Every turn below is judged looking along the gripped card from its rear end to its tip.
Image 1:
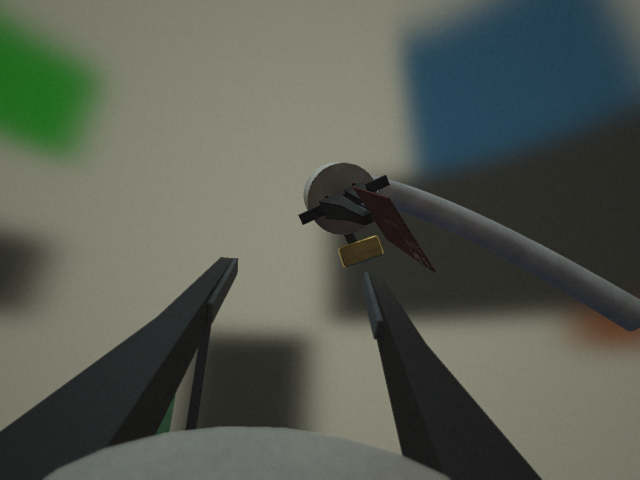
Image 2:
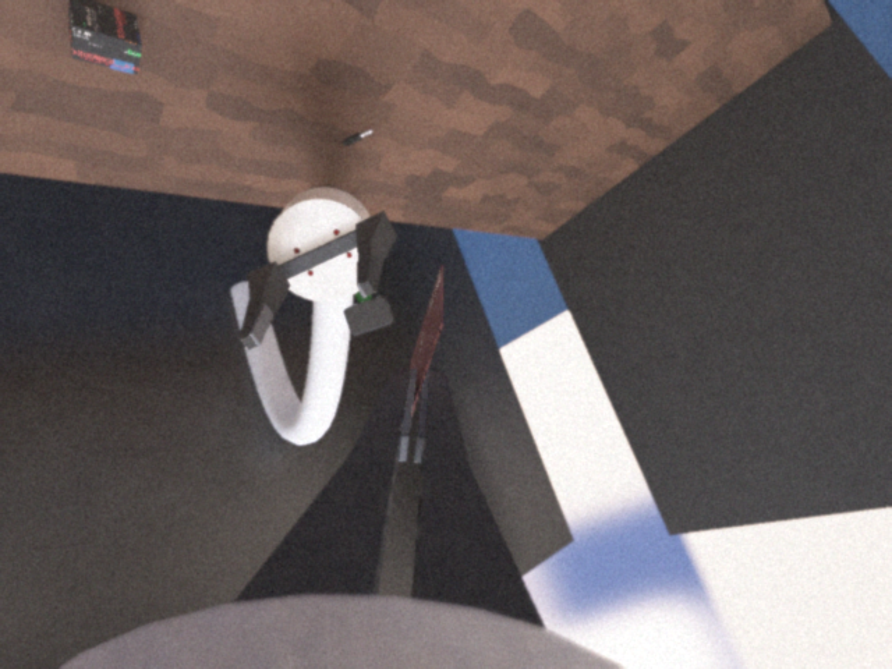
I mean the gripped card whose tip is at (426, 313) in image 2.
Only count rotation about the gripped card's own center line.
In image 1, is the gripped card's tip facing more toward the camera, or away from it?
Toward

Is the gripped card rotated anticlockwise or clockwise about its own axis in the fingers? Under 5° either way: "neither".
Clockwise

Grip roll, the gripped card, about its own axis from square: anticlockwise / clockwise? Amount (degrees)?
Clockwise, 10.7°
